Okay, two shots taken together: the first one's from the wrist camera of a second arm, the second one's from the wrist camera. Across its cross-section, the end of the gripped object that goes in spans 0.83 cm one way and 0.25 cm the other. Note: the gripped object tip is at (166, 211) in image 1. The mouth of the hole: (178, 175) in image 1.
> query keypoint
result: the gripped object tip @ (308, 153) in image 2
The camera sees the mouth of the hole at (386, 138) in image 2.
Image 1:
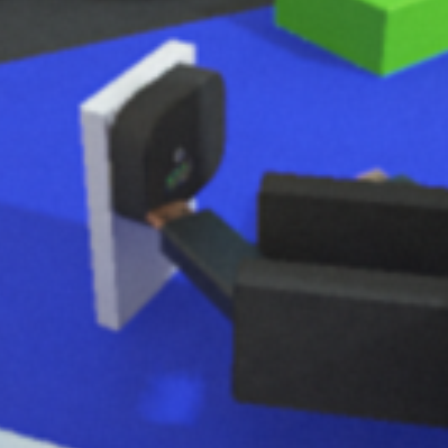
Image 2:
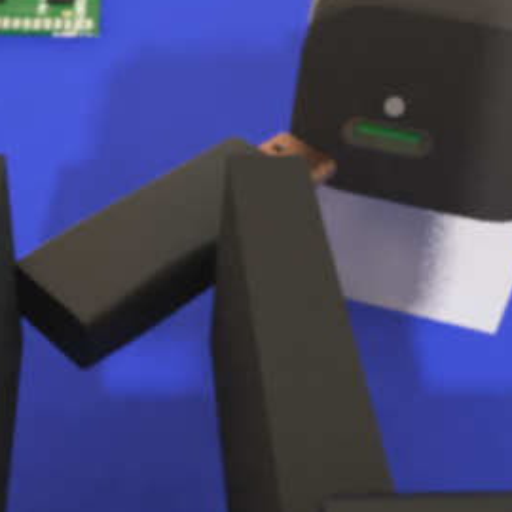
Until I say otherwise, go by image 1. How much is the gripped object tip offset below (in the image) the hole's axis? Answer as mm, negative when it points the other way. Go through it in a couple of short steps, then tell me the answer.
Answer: Tip at (166, 211), hole at (178, 175)
Gap along the axis ≈ 2.0 mm
Pushed straight in, it lands at (156, 208)
Its miss has a component of 37.7 px down in the image
Scale that way ≈ 5.37 px/mm
Offset = 37.7 / 5.37 = 7.0 mm
Final answer: 7.0

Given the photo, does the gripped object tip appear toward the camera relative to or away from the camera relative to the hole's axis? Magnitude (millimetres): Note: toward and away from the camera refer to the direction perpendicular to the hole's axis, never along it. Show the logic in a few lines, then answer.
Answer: Image 1: tip at (166, 211), hole at (178, 175)
Image 2: tip at (308, 153), hole at (386, 138)
Let g be the gap along the axis, d the offset away from image 1's camera, and s the offset downward in image 1
s ≈ 7.0 mm
In image 1 it looks -0.3 mm out along the axis: 0.9 g + 0.44 d - 0.01 s = -0.3
In image 2 it looks -8.1 mm across the axis (right is positive): 0.78 d - 0.63 s = -8.1
Solving: g = 2.1 mm, d = -4.7 mm
Final answer: Toward, 4.7 mm

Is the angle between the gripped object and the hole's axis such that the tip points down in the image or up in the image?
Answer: Up

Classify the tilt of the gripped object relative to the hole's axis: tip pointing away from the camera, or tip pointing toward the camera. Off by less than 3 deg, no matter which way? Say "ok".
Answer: Away

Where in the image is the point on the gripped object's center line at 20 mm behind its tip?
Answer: (224, 266)

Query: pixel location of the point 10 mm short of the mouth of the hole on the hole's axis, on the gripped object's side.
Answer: (225, 189)

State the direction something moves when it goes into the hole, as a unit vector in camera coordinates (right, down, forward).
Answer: [-0.86, -0.28, 0.43]

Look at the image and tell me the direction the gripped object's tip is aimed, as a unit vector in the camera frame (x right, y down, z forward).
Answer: [-0.51, -0.48, 0.71]

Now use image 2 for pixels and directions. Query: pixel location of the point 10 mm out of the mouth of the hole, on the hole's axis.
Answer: (375, 193)

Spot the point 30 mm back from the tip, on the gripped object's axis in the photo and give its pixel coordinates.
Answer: (104, 281)

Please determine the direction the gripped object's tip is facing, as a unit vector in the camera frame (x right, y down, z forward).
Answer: [0.71, -0.42, 0.56]

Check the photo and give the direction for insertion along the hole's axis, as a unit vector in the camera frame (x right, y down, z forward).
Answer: [0.29, -0.60, 0.75]

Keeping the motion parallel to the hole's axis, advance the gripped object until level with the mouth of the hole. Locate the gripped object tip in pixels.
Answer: (311, 143)
